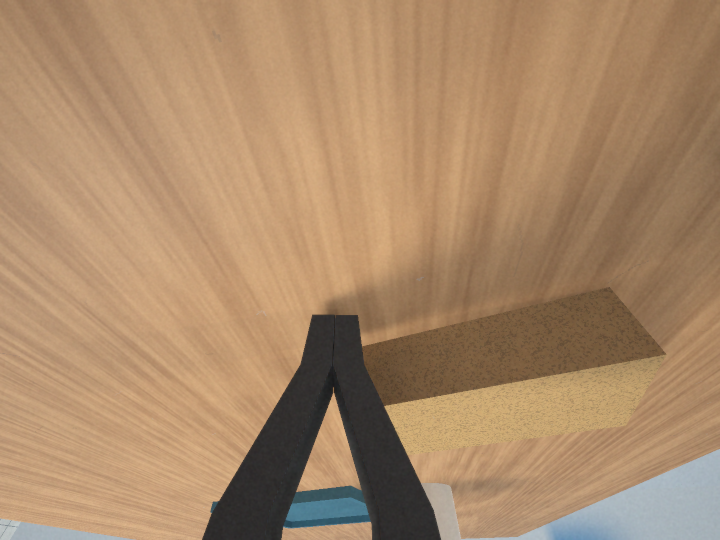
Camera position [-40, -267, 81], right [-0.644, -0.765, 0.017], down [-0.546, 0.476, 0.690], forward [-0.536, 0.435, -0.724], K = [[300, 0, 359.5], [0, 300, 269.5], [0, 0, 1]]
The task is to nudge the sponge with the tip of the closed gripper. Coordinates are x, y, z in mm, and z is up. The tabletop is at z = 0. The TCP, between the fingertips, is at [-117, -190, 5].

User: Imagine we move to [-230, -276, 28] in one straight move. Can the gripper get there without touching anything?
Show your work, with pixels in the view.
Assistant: Path of the gripper's tip: [335, 331] to [642, 408]
Height above the table: 5 mm to 28 mm
After 12 mm, a finger hits the sponge at [394, 404].
Answer: No.

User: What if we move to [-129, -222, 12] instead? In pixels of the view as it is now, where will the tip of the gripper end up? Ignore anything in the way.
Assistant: [416, 327]
